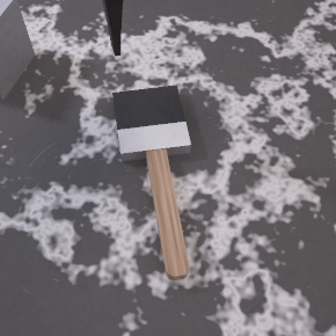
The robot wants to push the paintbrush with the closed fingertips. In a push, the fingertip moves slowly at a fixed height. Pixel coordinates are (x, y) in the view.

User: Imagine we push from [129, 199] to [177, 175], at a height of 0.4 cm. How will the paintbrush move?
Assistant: It slides, and turns counterclockwise by about 20° (seen from above).

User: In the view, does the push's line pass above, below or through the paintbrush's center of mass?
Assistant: Below it

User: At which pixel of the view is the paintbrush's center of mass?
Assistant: [155, 151]
